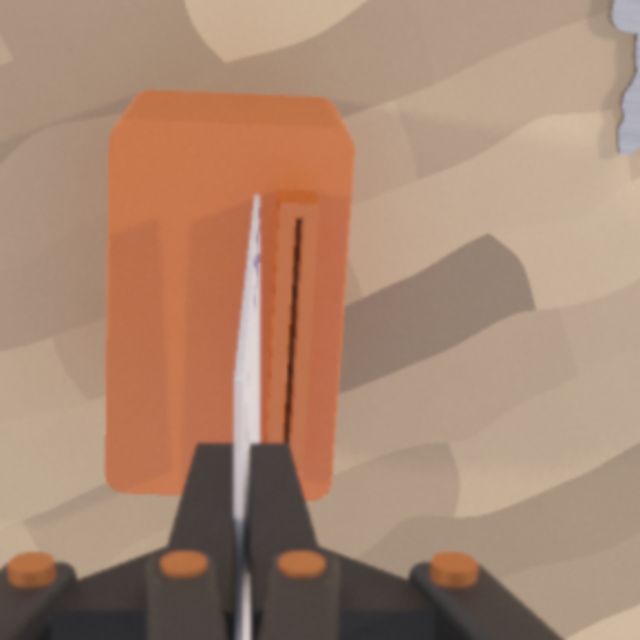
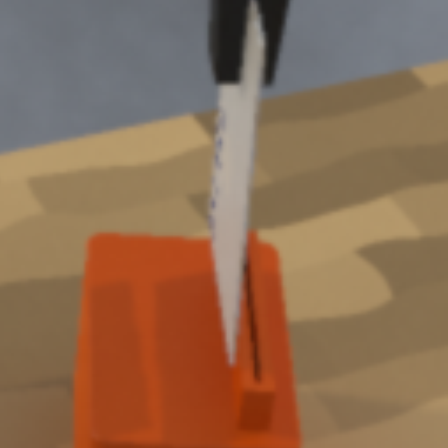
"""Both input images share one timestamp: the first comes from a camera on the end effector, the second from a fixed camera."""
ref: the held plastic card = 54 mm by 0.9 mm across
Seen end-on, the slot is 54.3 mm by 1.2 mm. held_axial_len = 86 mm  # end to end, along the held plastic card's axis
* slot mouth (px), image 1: (291, 356)
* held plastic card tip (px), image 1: (256, 333)
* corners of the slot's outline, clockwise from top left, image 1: (295, 225), (301, 225), (287, 479), (281, 479)
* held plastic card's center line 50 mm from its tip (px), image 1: (248, 452)
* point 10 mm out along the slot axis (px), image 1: (293, 375)
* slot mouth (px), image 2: (250, 307)
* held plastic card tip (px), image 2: (220, 291)
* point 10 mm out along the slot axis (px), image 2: (255, 273)
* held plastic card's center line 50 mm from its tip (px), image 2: (237, 117)
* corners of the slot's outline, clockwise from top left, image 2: (241, 241), (246, 241), (260, 379), (255, 378)
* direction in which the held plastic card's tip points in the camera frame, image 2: [-0.03, 0.82, 0.57]
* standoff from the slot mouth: 0.6 mm
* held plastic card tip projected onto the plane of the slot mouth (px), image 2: (220, 293)
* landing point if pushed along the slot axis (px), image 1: (256, 332)
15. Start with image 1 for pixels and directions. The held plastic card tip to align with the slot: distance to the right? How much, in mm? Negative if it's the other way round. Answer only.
6.2
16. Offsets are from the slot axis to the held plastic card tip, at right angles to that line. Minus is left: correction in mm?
6.2 mm
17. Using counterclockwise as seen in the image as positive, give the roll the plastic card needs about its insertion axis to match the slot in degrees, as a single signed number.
-2
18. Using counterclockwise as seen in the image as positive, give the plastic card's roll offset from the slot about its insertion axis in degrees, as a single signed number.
2
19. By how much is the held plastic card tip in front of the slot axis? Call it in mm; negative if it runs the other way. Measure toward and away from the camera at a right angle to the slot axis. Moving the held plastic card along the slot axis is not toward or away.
5.4
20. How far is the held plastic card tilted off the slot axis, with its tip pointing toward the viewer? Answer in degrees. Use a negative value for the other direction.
1
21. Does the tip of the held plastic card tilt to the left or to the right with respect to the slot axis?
right
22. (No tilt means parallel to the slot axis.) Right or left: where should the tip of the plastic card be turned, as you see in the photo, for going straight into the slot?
left
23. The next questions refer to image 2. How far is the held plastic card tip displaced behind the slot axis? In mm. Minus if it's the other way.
3.7
